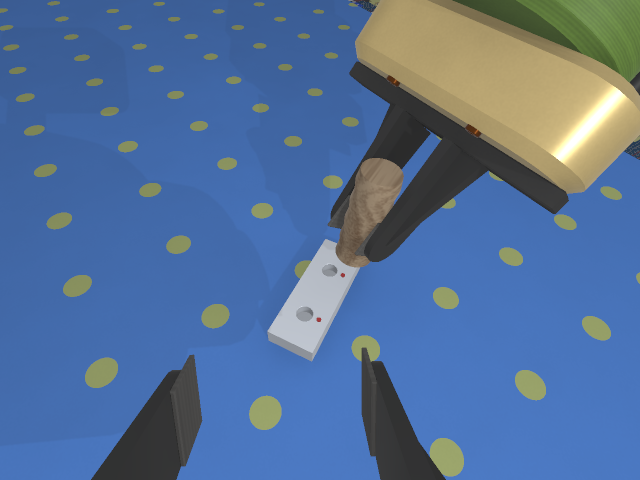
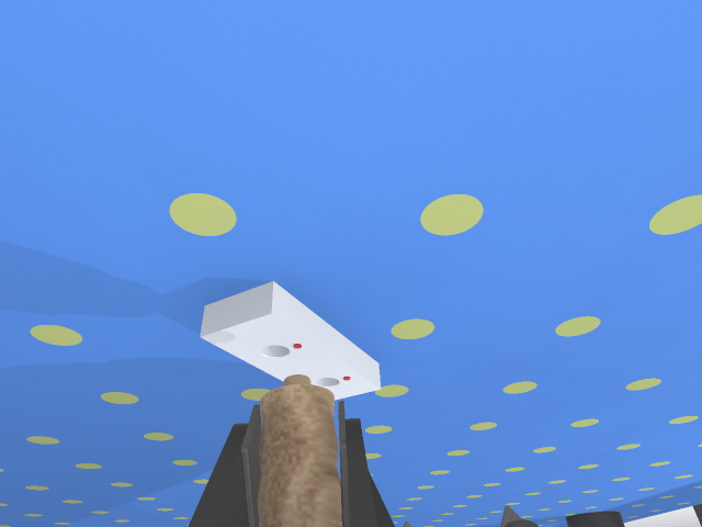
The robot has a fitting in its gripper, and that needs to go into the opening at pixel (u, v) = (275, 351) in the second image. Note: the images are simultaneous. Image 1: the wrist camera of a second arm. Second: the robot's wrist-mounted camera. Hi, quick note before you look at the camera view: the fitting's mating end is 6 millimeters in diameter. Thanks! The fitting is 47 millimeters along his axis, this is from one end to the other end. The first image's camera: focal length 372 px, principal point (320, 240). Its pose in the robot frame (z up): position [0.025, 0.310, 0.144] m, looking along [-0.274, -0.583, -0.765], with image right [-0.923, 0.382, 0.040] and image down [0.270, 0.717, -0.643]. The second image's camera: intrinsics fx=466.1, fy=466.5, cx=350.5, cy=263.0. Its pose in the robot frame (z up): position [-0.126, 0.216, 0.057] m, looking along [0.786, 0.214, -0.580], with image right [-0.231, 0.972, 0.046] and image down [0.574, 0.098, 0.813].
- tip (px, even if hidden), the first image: (351, 259)
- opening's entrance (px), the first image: (329, 270)
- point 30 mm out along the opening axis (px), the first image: (334, 224)
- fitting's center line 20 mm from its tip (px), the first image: (362, 227)
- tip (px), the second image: (297, 380)
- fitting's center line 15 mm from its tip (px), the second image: (299, 449)
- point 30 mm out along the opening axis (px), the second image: (268, 486)
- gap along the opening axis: 10.1 mm
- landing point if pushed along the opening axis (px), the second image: (297, 339)
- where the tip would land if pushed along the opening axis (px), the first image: (349, 272)
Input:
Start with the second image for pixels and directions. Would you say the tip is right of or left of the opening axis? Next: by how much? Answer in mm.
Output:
5.2 mm right
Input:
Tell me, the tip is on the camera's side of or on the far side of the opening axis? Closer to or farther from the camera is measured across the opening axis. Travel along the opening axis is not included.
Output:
camera's side
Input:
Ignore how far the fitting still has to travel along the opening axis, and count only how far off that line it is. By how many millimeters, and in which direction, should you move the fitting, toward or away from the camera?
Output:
7.0 mm away from the camera
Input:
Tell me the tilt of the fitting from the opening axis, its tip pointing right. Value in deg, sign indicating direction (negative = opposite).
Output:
-3
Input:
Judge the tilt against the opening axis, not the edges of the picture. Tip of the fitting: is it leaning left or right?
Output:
Left.
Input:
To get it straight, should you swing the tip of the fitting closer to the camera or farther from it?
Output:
closer
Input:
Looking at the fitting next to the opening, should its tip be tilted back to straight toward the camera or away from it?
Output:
Its tip should be tilted back toward the camera.
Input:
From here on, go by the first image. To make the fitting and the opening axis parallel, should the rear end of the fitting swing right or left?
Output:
left
